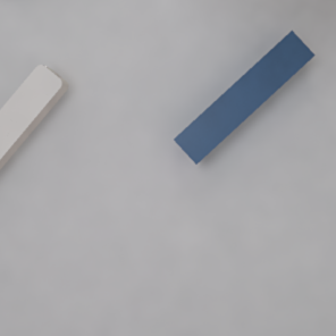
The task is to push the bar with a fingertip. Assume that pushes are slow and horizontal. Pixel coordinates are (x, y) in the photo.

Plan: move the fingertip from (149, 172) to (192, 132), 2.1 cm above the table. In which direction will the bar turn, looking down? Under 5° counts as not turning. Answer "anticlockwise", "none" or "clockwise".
none
